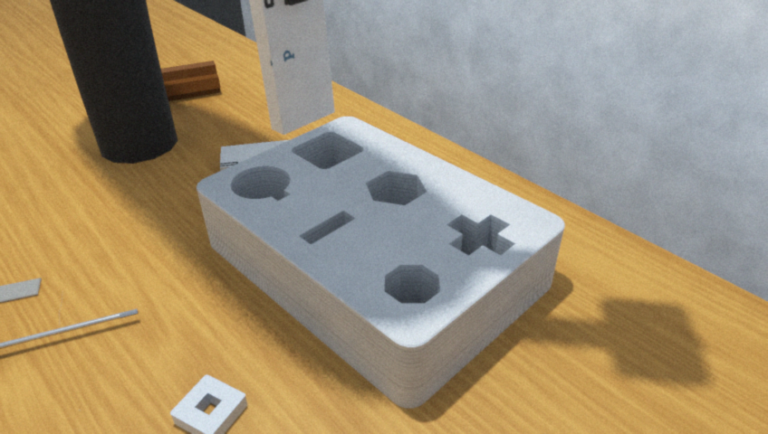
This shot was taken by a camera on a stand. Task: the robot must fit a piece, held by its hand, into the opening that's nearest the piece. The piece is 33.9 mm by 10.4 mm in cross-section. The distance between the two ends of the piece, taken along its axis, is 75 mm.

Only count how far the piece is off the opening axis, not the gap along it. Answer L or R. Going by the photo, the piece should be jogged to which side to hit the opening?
R
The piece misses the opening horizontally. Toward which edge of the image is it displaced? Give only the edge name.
left
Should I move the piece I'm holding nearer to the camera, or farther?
I should move it farther.
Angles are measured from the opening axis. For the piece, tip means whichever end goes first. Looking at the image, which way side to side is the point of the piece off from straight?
Right
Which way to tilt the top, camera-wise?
Toward the camera.
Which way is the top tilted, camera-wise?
Away from the camera.
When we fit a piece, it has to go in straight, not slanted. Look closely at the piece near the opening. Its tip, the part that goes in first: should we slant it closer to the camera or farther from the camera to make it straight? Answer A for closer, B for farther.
B
